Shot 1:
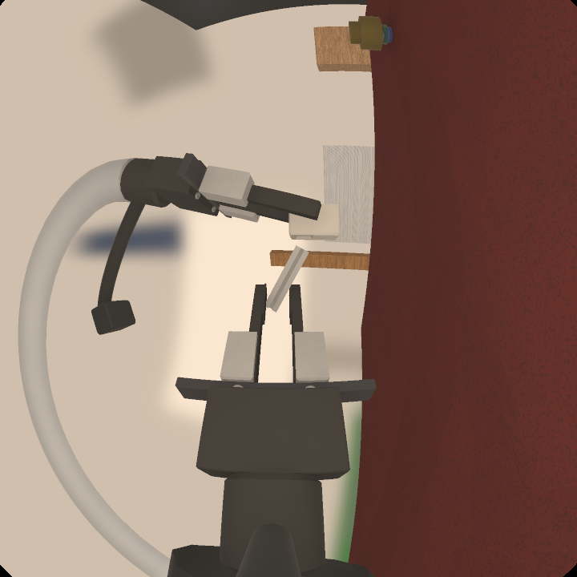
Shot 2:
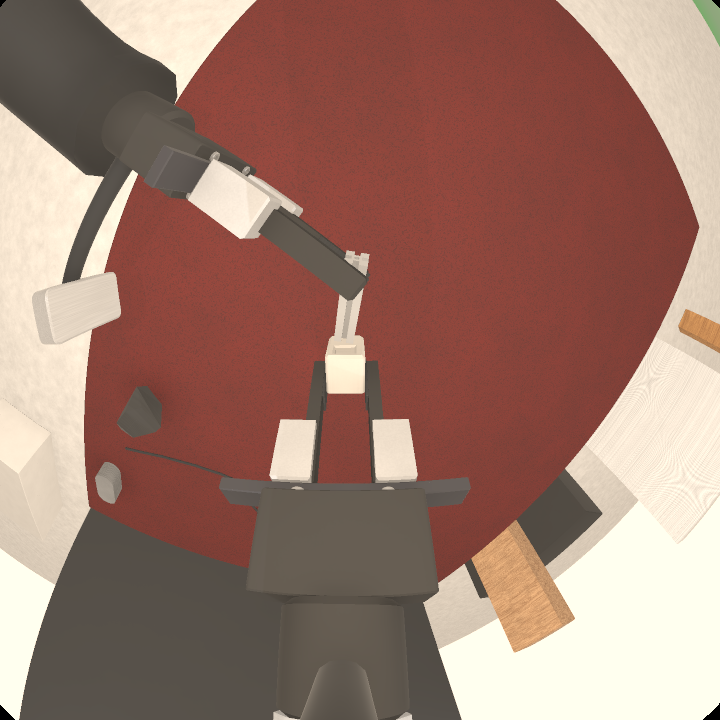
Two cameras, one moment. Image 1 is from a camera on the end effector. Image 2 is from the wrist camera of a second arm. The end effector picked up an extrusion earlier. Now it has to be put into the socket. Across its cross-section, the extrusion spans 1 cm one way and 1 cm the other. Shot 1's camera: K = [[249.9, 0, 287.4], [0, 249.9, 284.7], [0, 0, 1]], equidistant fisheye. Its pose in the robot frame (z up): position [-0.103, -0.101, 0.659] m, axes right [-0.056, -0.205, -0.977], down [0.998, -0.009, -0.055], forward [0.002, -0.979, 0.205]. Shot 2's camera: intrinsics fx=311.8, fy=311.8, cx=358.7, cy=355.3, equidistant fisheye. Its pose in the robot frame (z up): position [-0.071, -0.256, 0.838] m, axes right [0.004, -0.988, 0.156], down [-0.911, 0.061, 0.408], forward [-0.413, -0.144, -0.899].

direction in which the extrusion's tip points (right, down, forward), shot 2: [-0.14, 0.63, 0.76]
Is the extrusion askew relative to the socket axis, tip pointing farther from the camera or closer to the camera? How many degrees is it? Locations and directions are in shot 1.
9° closer
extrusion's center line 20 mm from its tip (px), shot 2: (349, 306)
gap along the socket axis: 0.0081 m
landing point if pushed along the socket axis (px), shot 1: (302, 237)
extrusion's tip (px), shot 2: (344, 335)
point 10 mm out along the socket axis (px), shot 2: (344, 331)
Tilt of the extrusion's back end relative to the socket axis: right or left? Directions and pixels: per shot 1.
left
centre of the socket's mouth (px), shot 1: (303, 237)
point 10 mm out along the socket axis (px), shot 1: (303, 251)
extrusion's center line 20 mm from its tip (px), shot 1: (288, 273)
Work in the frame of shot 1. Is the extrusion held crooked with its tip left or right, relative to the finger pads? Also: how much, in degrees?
28° right
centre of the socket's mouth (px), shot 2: (344, 349)
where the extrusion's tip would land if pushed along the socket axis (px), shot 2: (344, 349)
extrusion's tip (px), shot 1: (302, 248)
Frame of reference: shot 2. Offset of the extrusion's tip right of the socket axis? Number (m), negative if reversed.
0.0002
